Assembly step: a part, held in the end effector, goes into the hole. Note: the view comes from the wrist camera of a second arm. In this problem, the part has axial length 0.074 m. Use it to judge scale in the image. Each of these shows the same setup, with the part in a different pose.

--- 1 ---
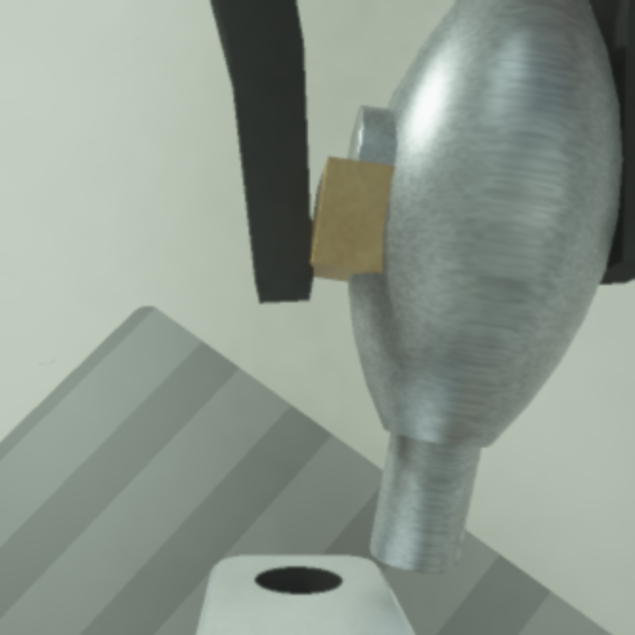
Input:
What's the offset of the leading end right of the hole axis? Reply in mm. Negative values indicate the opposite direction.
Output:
17
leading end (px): (412, 559)
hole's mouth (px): (298, 579)
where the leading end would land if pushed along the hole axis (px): (411, 579)
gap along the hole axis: 3 mm

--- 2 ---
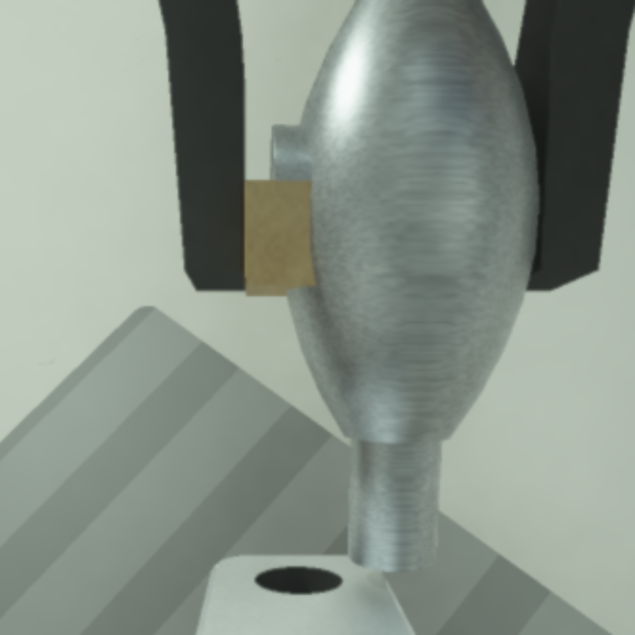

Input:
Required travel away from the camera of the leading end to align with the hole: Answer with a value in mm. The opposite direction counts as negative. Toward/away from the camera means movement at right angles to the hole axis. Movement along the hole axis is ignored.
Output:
-2

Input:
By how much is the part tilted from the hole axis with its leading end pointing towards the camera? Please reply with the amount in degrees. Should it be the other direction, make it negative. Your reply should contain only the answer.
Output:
0

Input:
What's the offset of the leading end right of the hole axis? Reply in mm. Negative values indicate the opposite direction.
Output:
14
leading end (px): (391, 559)
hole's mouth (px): (298, 579)
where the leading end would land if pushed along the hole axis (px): (390, 578)
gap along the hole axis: 3 mm

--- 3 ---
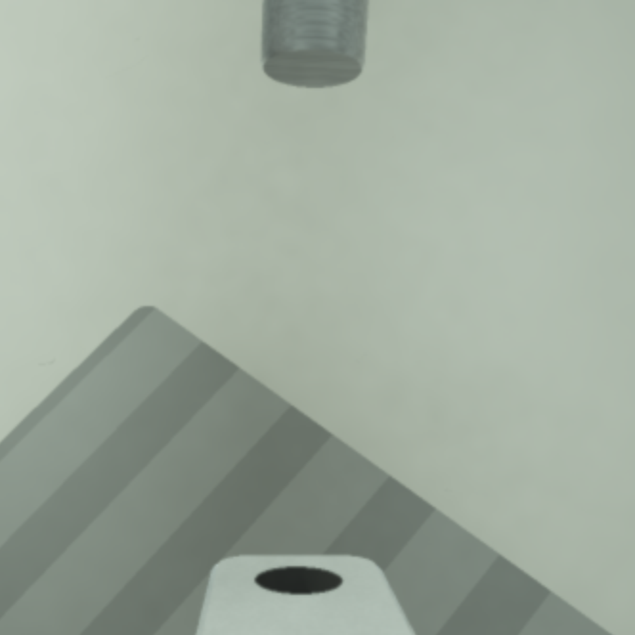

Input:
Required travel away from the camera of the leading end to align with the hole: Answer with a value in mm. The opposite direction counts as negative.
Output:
3

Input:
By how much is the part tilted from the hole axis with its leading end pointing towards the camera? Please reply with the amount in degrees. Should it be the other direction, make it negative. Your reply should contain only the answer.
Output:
0

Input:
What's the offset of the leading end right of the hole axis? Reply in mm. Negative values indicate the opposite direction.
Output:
1
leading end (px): (312, 70)
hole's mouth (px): (298, 579)
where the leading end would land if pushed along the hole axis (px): (305, 585)
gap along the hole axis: 69 mm

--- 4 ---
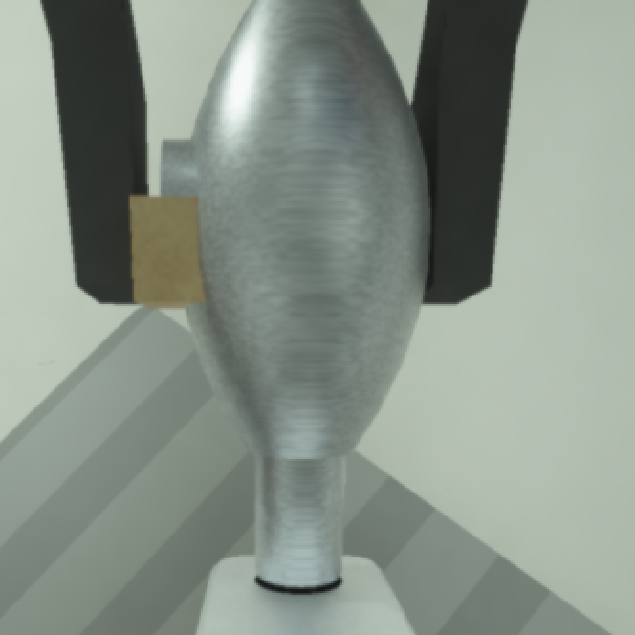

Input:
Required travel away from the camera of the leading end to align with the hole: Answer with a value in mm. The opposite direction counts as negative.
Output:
0

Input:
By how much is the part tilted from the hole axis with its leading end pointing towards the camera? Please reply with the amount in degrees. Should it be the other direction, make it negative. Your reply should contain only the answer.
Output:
-1

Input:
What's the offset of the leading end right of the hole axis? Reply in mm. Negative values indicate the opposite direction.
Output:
0
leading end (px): (298, 572)
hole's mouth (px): (298, 579)
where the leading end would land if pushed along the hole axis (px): (298, 579)
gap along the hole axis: 1 mm

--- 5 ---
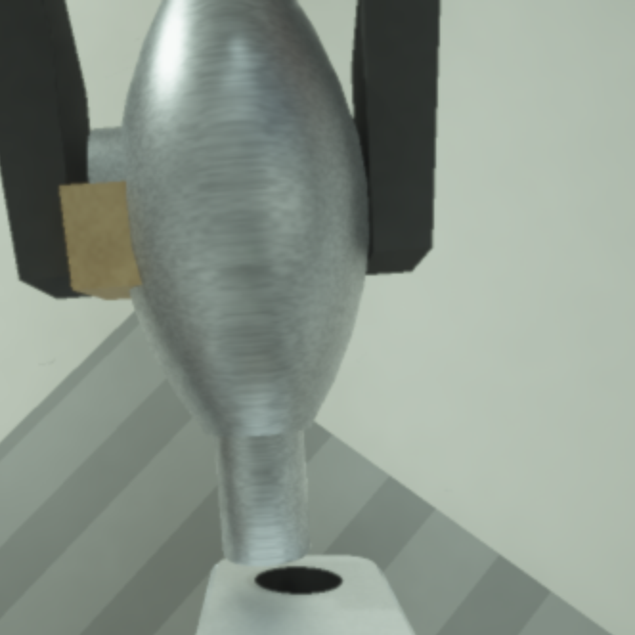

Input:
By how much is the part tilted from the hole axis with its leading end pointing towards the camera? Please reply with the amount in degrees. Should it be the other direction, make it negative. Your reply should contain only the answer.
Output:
0

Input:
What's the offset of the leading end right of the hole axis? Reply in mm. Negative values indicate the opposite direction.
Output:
-5
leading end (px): (267, 553)
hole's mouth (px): (298, 579)
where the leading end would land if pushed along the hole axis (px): (267, 579)
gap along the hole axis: 4 mm

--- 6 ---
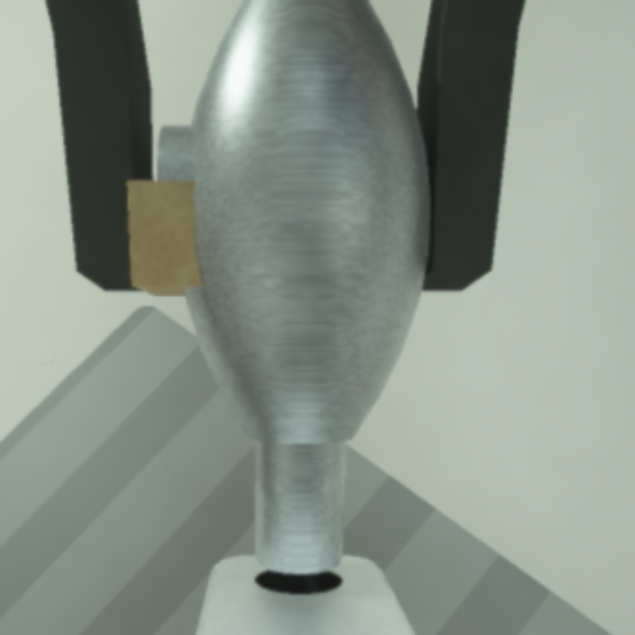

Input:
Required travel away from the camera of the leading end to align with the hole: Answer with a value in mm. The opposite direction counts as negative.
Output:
0

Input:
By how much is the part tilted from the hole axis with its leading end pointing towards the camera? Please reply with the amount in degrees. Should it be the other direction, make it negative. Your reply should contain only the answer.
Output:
0

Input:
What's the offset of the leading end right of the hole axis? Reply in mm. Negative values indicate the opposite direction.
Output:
0
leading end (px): (298, 560)
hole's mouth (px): (298, 579)
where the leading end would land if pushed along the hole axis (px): (298, 579)
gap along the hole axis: 3 mm

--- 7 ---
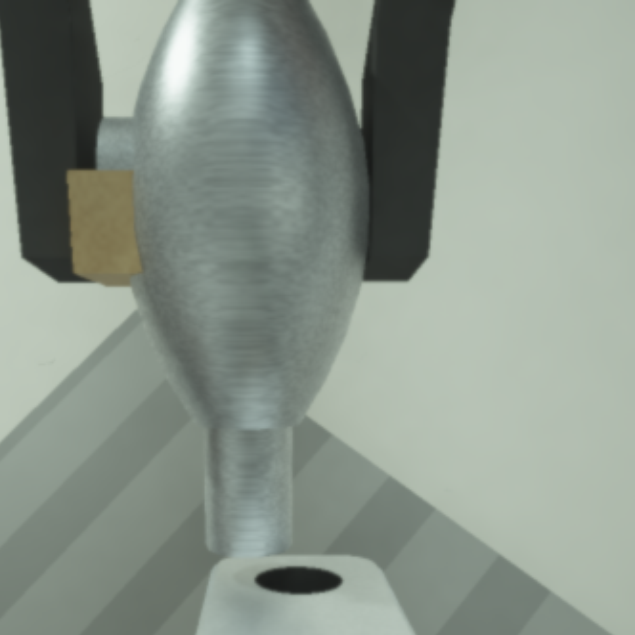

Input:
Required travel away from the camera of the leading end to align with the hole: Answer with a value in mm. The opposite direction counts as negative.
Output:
-2

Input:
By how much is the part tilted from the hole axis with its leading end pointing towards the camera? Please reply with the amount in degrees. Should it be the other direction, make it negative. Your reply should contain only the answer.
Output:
0

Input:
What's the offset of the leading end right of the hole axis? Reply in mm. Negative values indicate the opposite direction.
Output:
-8
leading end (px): (248, 546)
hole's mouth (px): (298, 579)
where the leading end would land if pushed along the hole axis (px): (249, 575)
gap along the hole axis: 5 mm

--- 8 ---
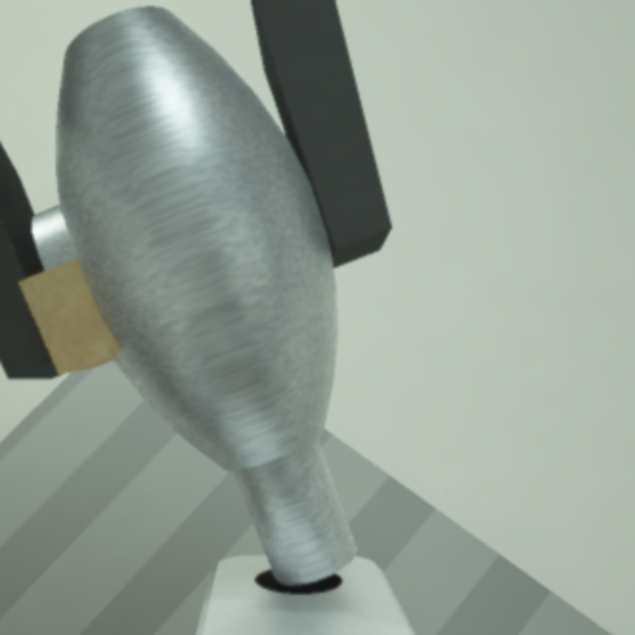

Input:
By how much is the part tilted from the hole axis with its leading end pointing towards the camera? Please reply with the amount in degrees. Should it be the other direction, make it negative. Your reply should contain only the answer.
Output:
-3

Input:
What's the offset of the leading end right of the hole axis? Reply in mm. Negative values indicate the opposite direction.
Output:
3
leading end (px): (316, 565)
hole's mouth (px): (298, 579)
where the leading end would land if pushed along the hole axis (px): (316, 579)
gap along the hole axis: 2 mm
